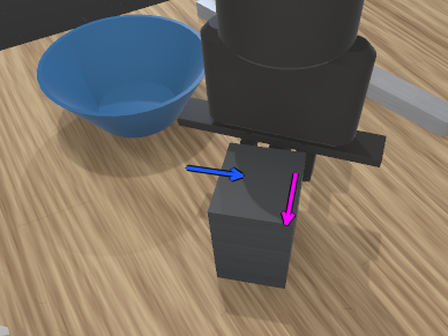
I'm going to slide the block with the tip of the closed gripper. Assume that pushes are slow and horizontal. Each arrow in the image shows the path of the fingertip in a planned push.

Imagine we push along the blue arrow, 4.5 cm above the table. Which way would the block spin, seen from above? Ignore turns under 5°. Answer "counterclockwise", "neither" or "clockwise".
clockwise
